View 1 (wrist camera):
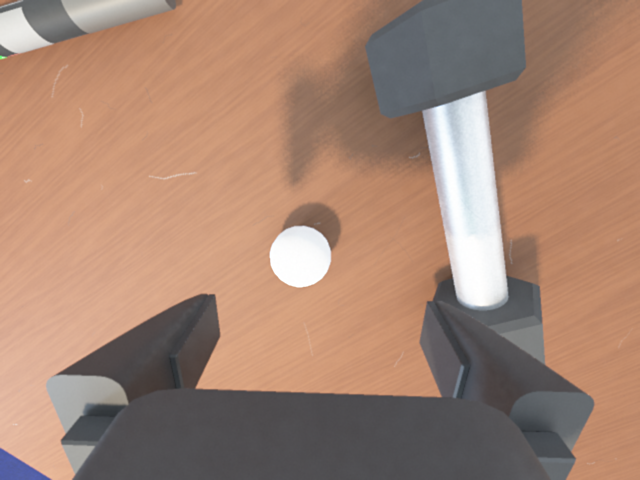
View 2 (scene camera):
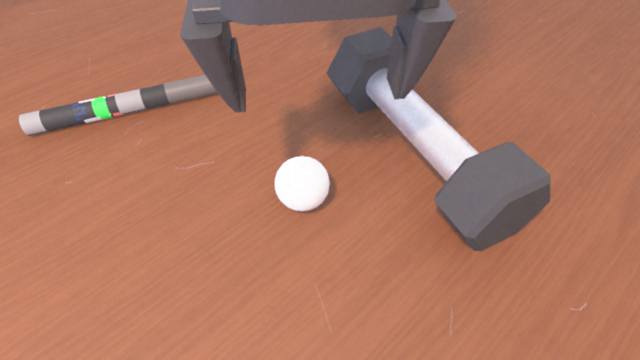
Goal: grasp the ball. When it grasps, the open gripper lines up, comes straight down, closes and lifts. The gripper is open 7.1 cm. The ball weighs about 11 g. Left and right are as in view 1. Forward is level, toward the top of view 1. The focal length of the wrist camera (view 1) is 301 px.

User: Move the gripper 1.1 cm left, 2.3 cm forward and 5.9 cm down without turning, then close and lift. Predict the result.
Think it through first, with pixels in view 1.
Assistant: Open fingertips: (229, 204) and (371, 209)
Their height above the table: 1.8 cm
Way in: clear.
Between the pads: nothing. They close 0.3 cm to the side of it.
Answer: The fingers miss it, and close on air.

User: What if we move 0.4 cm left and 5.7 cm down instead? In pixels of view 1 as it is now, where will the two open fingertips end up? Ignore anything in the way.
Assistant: (246, 249) and (382, 253)

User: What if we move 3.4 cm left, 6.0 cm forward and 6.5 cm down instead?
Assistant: (177, 126) and (326, 130)

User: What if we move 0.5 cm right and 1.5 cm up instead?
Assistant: (220, 344) and (454, 352)

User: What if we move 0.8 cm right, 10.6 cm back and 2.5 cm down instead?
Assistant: (272, 444) and (399, 449)
